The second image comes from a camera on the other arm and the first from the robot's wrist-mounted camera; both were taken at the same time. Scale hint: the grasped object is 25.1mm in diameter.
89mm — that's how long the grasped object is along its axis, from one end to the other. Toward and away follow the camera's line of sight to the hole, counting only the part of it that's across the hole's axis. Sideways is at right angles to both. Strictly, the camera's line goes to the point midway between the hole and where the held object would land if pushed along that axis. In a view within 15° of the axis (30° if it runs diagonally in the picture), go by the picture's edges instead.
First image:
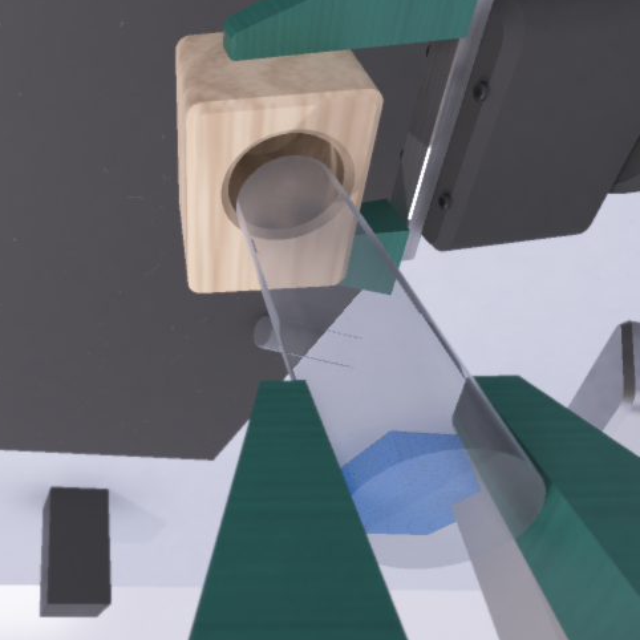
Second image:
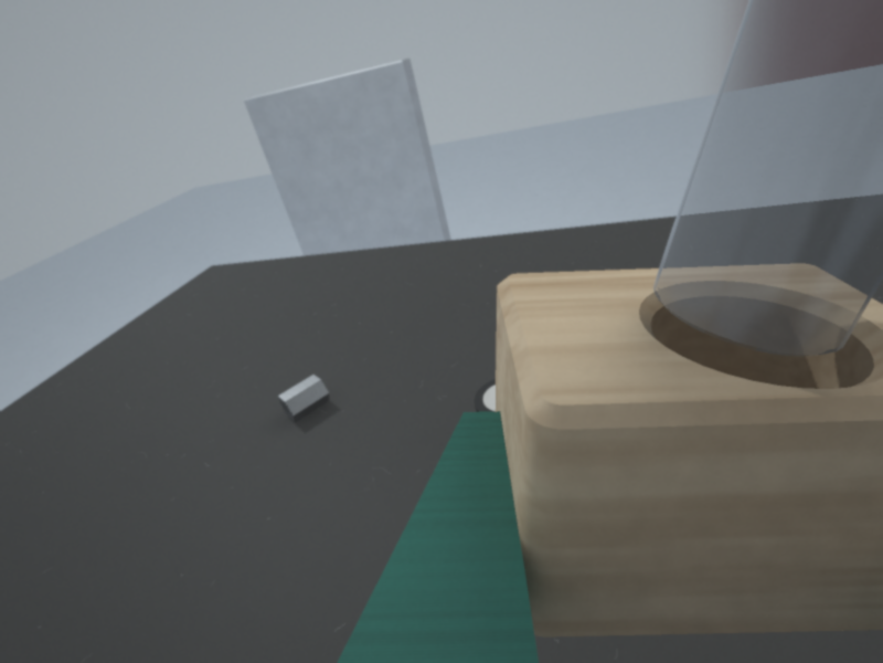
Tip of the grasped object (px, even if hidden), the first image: [286, 201]
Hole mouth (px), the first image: [287, 188]
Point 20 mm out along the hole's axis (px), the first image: [304, 238]
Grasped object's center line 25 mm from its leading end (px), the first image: [312, 253]
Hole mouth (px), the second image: [756, 324]
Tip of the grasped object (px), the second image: [740, 313]
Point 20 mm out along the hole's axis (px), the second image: [797, 185]
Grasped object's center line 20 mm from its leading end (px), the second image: [803, 173]
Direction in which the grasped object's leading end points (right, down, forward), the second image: [-0.10, 0.86, 0.49]
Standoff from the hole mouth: 2 mm
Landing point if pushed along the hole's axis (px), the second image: [738, 324]
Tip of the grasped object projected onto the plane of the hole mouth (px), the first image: [285, 197]
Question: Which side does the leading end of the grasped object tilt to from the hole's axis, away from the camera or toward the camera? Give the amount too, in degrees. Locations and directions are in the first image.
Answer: Away, 7.2 deg
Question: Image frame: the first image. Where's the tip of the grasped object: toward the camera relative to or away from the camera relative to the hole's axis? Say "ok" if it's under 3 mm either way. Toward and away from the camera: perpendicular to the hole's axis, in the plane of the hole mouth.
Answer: ok
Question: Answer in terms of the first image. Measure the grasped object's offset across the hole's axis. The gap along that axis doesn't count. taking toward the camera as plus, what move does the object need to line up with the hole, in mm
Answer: +2 mm
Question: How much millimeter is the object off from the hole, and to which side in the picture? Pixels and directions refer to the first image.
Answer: 1 mm to the left
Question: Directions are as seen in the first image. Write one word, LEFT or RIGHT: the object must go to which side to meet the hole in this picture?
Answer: RIGHT
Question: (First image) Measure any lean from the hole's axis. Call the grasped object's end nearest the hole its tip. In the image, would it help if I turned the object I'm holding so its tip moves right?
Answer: Yes
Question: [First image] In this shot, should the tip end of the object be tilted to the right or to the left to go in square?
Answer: It should be tilted to the right.
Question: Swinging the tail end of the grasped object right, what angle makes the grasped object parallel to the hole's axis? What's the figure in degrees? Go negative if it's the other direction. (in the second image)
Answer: -7.2
